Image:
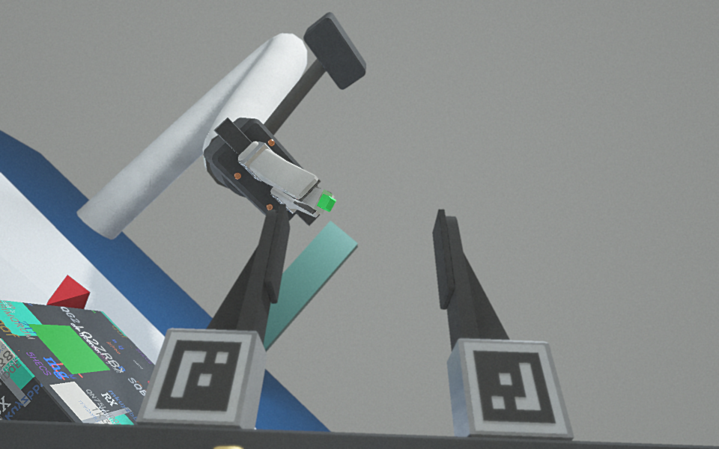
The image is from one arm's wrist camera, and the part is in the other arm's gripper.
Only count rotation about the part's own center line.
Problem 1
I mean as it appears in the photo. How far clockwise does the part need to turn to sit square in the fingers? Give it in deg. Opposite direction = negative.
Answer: 16

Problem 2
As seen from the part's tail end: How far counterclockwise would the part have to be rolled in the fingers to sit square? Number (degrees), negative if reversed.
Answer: 16
